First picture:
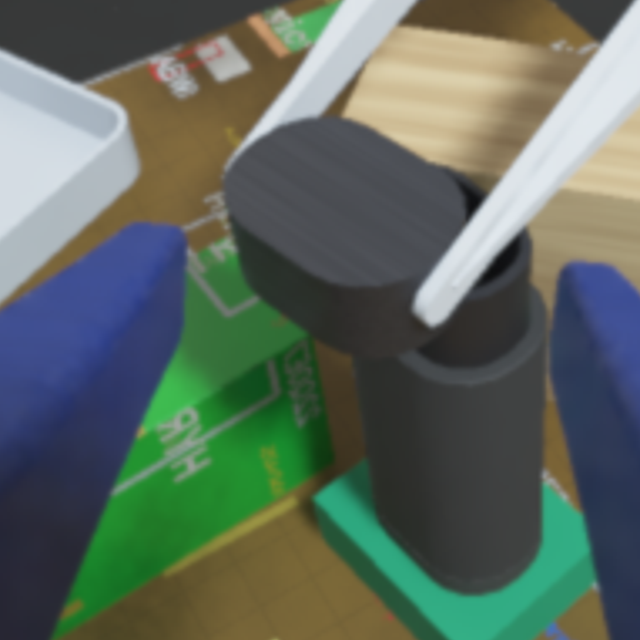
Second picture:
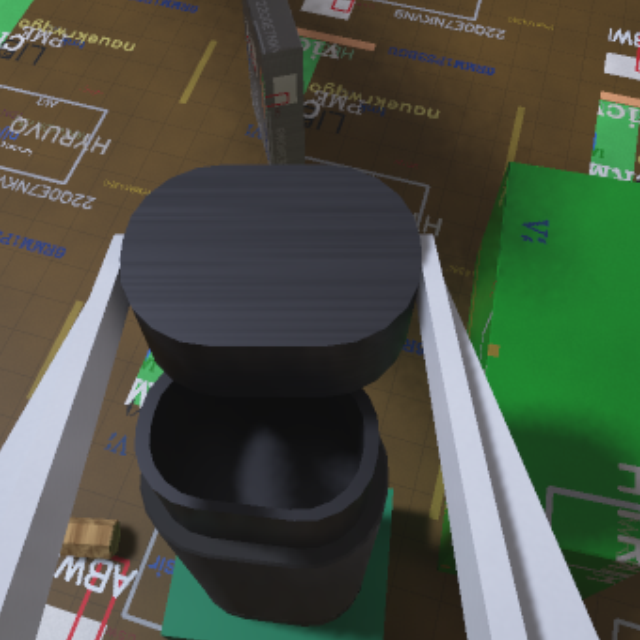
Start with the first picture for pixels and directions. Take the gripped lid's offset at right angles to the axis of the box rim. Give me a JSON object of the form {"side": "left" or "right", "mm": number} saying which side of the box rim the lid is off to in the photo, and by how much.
{"side": "left", "mm": 19}

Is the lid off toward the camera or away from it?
toward

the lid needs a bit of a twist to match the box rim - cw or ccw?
cw
